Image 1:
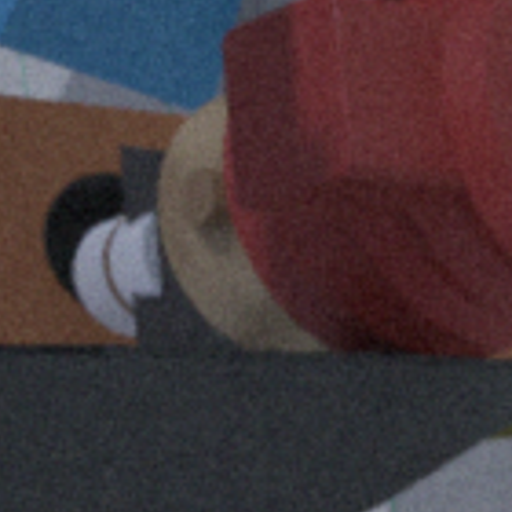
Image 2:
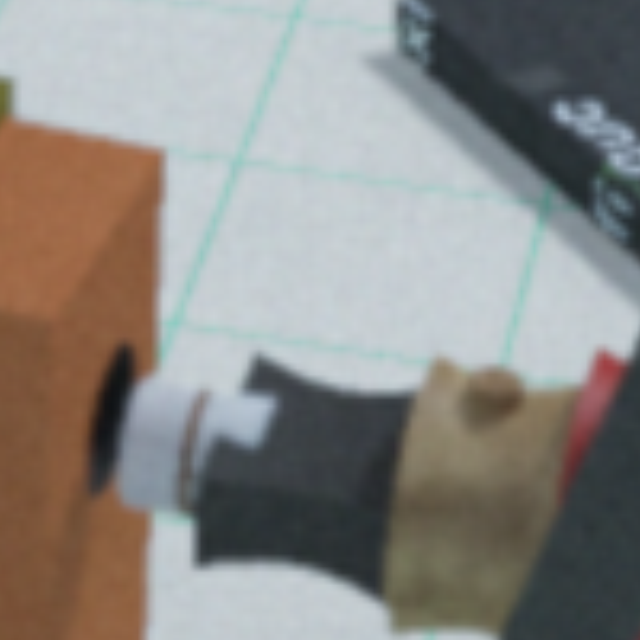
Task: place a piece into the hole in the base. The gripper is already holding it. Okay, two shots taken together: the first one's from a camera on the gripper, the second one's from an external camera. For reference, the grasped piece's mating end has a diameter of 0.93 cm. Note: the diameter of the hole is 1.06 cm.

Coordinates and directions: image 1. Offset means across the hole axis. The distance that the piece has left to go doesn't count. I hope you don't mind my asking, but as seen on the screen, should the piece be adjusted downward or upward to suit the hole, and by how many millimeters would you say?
Upward, 2.9 mm
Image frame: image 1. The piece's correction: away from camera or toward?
Away from the camera.
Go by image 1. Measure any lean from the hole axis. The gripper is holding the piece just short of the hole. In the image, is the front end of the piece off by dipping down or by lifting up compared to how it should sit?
down
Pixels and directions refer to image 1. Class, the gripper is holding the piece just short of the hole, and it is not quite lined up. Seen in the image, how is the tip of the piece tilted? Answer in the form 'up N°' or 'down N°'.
down 3°
